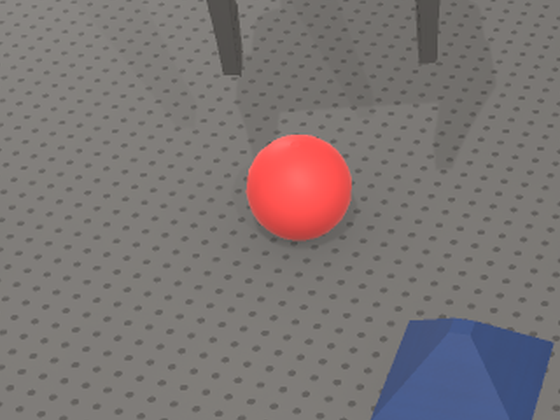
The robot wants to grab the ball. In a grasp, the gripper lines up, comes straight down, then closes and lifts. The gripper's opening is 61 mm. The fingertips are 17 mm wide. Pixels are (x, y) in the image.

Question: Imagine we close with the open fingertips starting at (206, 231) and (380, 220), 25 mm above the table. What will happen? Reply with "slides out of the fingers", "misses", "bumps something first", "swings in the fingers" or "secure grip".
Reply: misses
